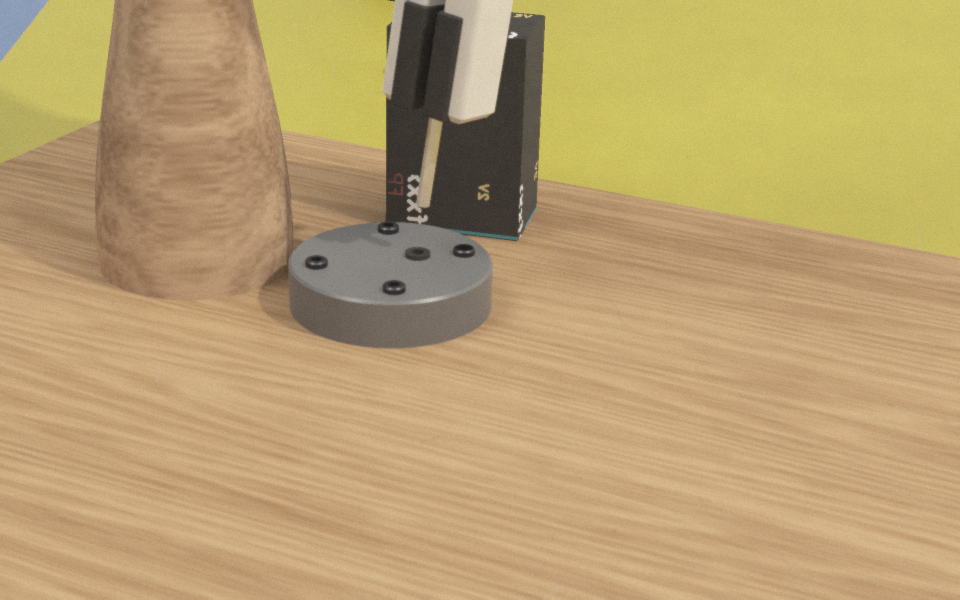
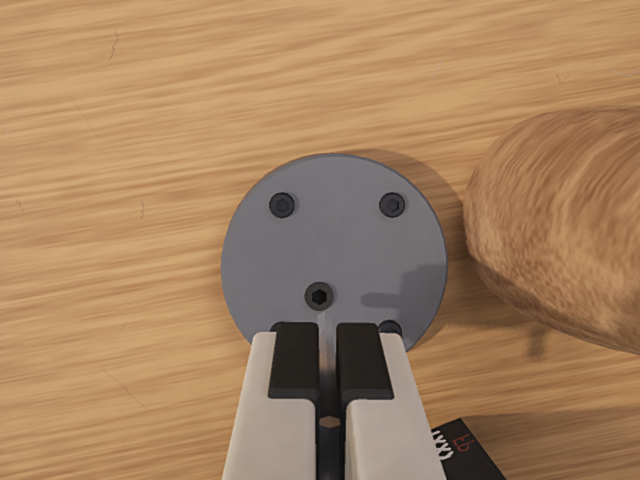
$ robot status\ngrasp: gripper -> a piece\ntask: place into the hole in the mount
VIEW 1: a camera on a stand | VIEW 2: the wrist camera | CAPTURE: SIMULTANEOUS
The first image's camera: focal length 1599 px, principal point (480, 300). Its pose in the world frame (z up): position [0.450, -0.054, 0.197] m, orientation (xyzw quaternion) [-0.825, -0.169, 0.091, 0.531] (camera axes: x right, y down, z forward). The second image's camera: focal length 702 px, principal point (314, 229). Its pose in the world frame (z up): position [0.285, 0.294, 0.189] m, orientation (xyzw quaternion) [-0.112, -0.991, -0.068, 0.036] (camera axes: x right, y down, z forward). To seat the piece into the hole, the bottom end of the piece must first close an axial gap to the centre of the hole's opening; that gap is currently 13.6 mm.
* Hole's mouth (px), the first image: (417, 251)
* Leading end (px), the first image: (422, 205)
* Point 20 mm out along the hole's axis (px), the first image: (418, 186)
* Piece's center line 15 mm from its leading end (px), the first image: (430, 156)
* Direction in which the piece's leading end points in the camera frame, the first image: [-0.16, 0.91, 0.38]
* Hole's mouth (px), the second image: (319, 297)
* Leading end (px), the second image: (324, 318)
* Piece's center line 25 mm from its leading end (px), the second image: (326, 362)
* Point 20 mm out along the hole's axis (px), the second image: (327, 316)
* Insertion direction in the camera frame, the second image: [-0.09, -0.13, 0.99]
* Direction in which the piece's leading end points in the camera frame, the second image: [0.00, -0.23, 0.97]
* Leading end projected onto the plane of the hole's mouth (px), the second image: (319, 304)
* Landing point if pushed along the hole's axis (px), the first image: (421, 249)
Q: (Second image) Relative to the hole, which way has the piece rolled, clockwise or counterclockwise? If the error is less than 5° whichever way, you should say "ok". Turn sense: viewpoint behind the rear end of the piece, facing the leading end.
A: ok
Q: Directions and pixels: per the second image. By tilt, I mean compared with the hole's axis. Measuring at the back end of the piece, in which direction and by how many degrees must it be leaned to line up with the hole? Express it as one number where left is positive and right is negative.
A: -5°
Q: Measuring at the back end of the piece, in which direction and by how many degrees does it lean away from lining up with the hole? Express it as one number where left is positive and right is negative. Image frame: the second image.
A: +5°
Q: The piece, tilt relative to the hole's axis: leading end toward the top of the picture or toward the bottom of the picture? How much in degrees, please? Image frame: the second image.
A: 6° up
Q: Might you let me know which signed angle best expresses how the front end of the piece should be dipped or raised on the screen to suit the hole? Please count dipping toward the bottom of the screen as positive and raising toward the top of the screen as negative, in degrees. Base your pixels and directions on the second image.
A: +6°
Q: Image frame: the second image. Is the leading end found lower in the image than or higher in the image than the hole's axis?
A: Lower
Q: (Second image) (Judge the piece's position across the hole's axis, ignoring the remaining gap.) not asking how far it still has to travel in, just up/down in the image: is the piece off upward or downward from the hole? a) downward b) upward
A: a
